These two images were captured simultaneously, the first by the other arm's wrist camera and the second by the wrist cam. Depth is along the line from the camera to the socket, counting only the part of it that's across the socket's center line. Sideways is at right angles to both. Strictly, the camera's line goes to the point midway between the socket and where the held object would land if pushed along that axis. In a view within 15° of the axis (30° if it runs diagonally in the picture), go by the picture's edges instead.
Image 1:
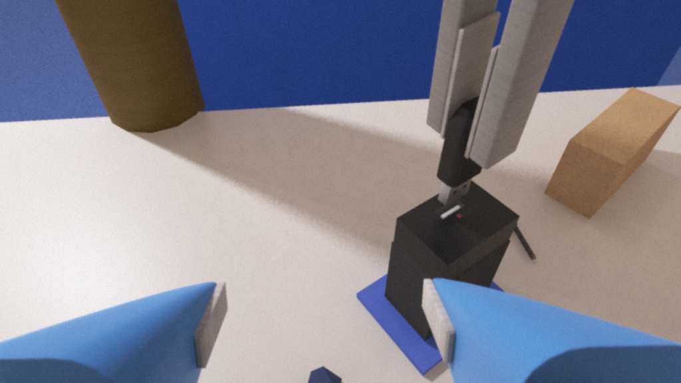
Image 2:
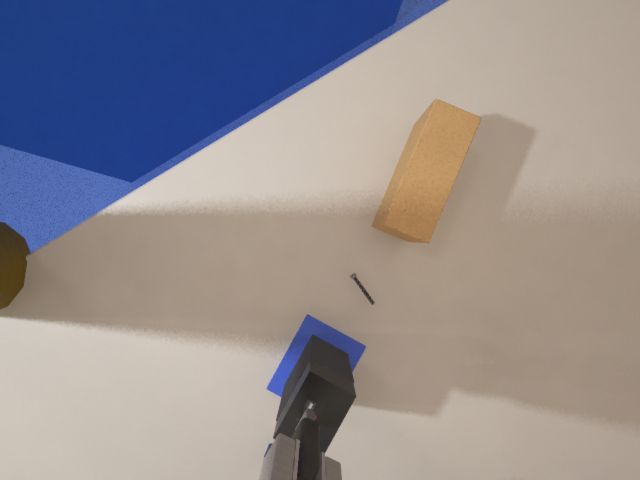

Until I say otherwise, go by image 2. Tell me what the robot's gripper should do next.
It's lined up and straight, so guide it straight in.

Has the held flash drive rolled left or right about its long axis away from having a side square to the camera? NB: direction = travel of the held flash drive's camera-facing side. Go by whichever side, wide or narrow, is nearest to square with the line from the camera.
right
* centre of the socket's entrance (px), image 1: (449, 208)
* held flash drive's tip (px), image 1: (452, 196)
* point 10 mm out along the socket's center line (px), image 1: (454, 190)
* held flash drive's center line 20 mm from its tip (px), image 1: (463, 157)
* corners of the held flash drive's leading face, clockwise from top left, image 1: (437, 199), (459, 186), (467, 193), (445, 206)
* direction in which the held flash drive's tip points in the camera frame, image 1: [0.00, 0.70, 0.72]
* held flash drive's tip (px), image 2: (305, 419)
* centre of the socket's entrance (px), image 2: (306, 411)
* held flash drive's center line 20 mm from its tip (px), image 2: (303, 447)
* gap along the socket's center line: 7.0 mm
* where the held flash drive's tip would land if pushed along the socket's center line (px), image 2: (306, 411)
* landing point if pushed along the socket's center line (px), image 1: (449, 208)

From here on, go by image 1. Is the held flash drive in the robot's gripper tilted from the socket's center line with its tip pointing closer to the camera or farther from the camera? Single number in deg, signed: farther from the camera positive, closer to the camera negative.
0
